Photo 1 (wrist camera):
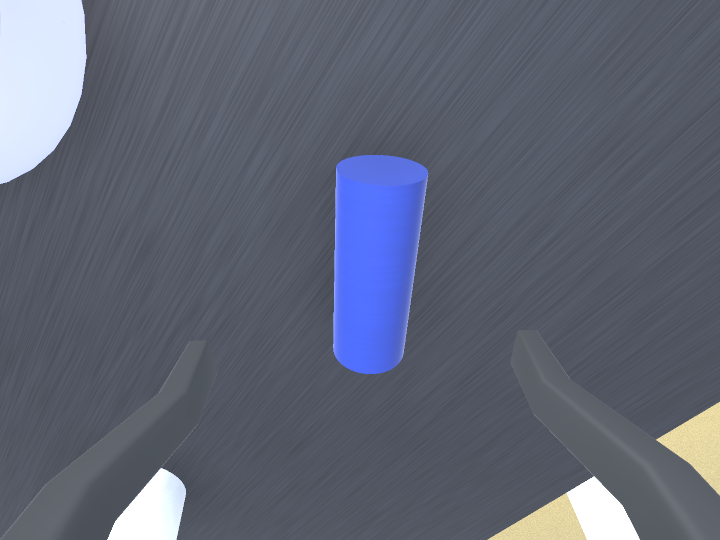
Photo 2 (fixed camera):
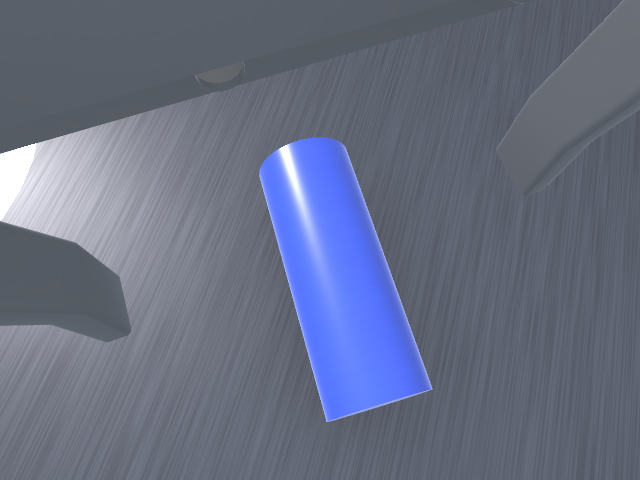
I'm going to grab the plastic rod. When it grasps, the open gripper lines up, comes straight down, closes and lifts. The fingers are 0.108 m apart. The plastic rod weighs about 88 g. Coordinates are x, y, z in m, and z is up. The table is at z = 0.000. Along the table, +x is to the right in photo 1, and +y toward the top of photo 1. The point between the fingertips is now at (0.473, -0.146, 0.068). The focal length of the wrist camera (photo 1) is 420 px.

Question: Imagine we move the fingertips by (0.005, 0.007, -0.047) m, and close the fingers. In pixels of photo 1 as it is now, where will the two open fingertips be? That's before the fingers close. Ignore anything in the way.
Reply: (251, 271) and (494, 263)

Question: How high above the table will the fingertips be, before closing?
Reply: 0.021 m

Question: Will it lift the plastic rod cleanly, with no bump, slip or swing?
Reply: Yes.
